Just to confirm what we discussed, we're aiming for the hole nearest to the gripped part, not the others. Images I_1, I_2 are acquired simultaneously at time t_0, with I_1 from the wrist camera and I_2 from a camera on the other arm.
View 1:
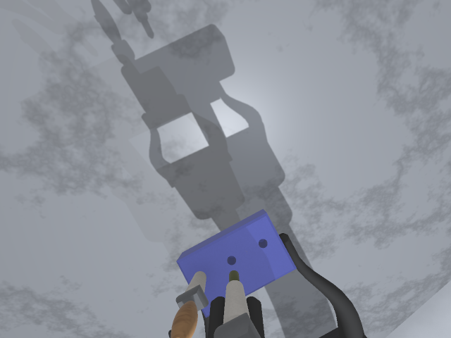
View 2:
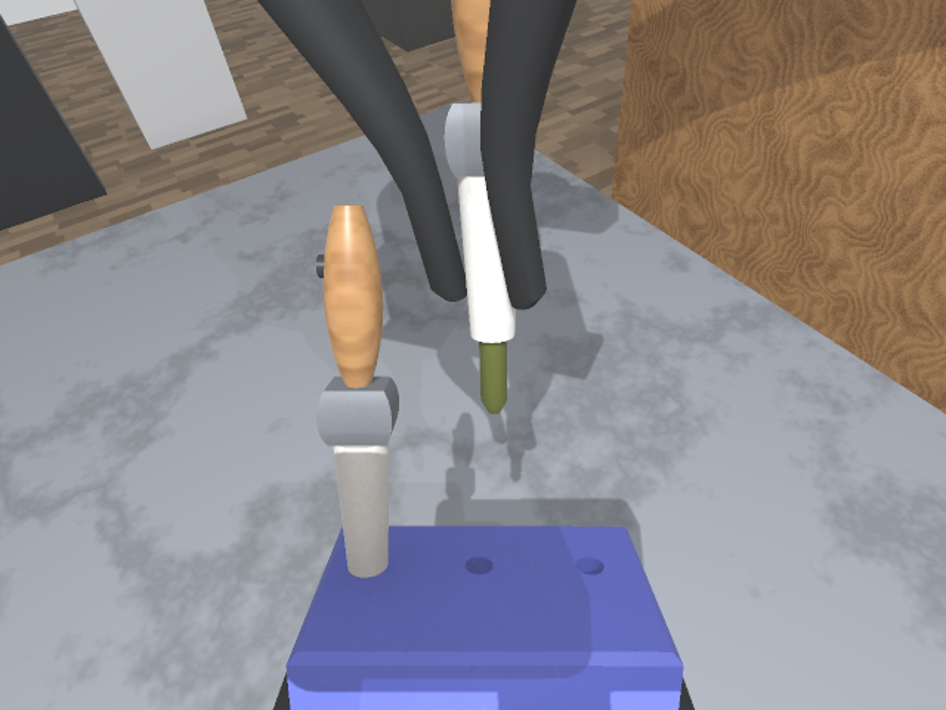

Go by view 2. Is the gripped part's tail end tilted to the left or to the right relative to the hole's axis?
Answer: left
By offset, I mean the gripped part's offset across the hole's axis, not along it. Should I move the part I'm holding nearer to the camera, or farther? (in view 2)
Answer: I should move it nearer.
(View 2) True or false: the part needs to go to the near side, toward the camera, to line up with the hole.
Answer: True
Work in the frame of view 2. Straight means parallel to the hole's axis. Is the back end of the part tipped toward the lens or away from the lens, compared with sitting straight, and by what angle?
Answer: Toward the lens, 7°
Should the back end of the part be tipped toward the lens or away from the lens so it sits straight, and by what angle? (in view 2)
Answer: Away from the lens, 7°
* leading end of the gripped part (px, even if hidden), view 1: (233, 272)
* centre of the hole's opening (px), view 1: (231, 260)
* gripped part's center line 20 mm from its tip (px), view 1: (235, 296)
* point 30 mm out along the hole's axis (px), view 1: (231, 280)
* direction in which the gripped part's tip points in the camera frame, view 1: [-0.02, -0.08, 1.00]
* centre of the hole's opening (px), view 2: (479, 565)
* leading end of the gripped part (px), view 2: (494, 411)
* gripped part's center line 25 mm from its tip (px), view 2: (491, 266)
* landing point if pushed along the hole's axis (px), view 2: (492, 558)
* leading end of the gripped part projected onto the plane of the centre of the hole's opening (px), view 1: (233, 255)
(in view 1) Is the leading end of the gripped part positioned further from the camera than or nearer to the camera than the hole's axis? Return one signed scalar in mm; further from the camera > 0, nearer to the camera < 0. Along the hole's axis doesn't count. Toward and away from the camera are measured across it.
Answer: -3
